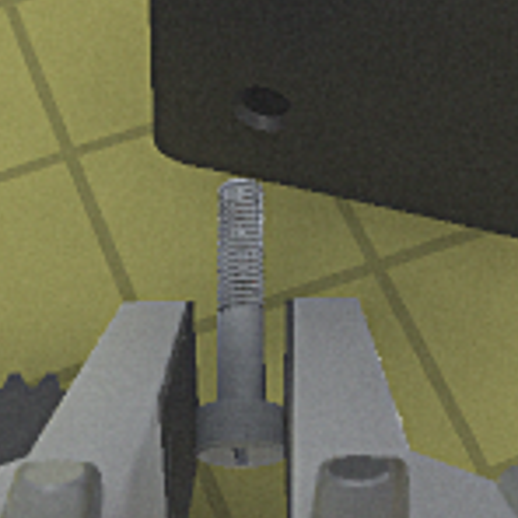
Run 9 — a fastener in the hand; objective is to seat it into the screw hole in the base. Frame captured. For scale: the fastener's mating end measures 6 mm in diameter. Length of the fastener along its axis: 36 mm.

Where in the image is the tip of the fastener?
[241, 188]

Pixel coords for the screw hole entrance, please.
[263, 109]

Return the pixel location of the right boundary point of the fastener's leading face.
[263, 190]

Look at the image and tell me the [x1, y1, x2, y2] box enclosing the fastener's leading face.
[218, 178, 263, 198]

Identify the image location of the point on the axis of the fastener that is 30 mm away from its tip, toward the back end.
[241, 410]

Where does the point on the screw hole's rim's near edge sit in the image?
[267, 94]

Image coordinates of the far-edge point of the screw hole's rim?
[259, 123]

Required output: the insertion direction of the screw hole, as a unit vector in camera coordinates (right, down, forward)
[0.20, -0.88, 0.42]

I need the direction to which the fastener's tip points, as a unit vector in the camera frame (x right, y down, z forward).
[-0.01, -0.95, 0.31]

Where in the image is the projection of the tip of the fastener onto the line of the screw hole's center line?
[241, 187]

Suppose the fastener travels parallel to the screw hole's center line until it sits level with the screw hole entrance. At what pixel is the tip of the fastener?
[263, 109]

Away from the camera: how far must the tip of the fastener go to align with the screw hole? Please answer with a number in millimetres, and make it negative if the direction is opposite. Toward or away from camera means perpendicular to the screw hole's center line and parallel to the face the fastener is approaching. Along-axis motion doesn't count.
-0.2

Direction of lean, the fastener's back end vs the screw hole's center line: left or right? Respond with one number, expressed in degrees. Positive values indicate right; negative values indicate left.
14

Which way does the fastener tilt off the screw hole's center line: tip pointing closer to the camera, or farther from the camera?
Closer

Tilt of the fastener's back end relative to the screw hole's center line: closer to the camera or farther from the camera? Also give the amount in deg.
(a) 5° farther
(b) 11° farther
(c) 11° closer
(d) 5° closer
a
